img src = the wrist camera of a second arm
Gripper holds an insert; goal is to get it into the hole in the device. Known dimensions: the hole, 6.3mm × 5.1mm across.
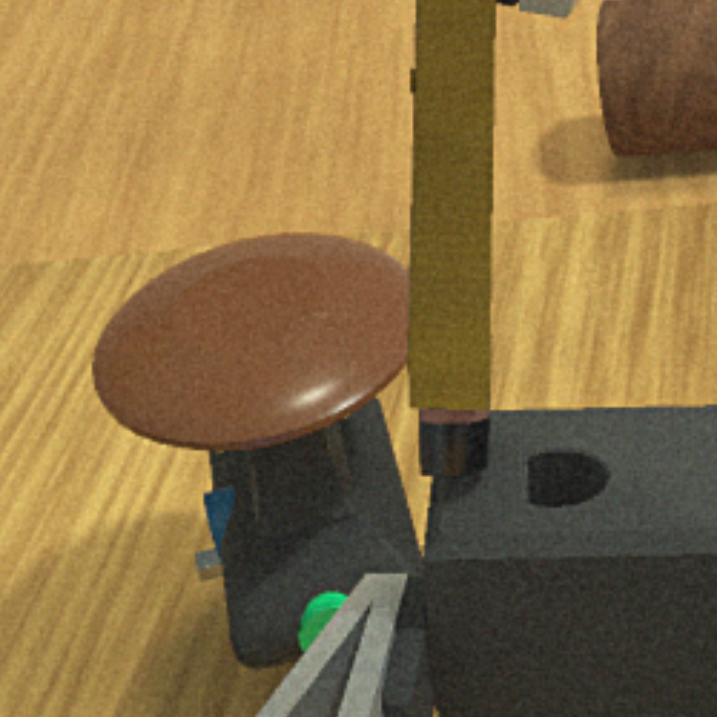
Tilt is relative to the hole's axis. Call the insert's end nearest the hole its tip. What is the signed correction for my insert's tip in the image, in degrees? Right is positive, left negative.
5°
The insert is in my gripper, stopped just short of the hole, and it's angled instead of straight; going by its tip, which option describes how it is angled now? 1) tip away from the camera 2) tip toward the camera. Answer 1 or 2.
2
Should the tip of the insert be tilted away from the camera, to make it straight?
Yes
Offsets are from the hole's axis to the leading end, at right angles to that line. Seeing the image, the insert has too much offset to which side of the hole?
The left
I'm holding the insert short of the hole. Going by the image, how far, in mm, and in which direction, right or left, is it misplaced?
7.0 mm, left
